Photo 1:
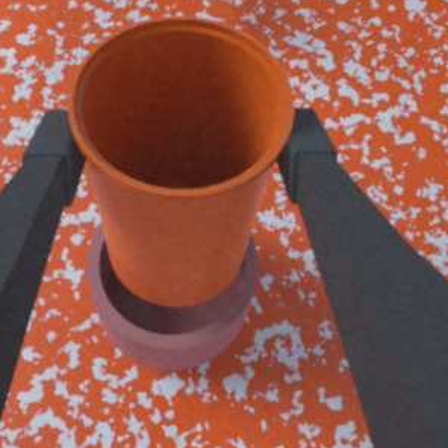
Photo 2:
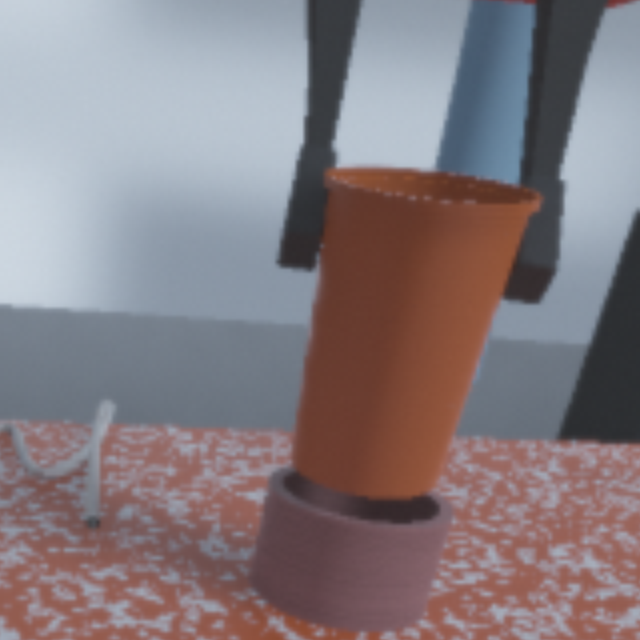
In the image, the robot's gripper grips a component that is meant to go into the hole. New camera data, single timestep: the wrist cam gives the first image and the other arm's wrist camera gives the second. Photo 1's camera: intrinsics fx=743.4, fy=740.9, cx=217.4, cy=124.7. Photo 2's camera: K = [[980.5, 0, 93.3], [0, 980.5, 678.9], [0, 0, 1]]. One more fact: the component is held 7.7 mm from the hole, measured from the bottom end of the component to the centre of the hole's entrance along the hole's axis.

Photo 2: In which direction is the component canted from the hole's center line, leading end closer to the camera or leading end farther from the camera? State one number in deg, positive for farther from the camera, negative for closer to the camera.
6

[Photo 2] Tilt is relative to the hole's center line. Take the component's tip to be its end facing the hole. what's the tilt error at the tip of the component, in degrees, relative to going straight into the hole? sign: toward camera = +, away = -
-6°

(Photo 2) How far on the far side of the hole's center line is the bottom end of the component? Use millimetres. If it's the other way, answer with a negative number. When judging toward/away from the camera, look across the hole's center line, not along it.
-2.9

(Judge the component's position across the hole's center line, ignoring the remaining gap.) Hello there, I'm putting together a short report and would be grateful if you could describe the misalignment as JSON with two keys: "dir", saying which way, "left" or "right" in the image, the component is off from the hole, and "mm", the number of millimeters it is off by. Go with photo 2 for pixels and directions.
{"dir": "left", "mm": 0.9}
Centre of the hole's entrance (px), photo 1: [172, 261]
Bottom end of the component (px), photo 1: [176, 242]
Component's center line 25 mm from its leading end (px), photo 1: [178, 195]
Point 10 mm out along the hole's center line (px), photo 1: [172, 248]
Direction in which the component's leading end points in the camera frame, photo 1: [-0.06, 0.58, 0.81]
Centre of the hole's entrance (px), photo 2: [360, 493]
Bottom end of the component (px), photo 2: [363, 467]
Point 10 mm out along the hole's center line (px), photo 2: [369, 455]
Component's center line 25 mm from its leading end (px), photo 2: [387, 366]
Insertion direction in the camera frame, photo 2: [-0.11, 0.86, 0.50]
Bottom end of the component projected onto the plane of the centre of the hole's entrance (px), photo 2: [356, 496]
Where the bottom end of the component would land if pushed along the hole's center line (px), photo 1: [176, 252]
